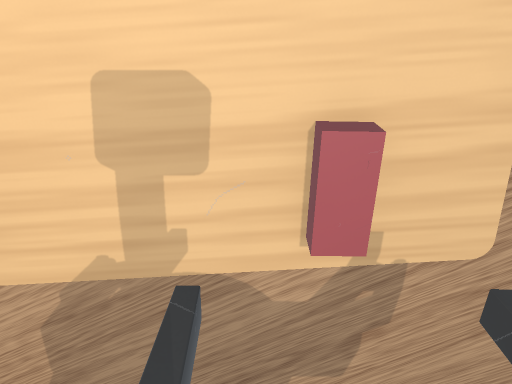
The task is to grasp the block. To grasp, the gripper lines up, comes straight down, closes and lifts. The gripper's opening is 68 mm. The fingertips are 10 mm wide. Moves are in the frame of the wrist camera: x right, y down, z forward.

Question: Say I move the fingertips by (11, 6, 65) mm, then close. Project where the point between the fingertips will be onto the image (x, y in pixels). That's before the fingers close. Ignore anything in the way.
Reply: (333, 271)

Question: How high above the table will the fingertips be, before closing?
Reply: 4 mm

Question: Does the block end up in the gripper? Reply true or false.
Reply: false
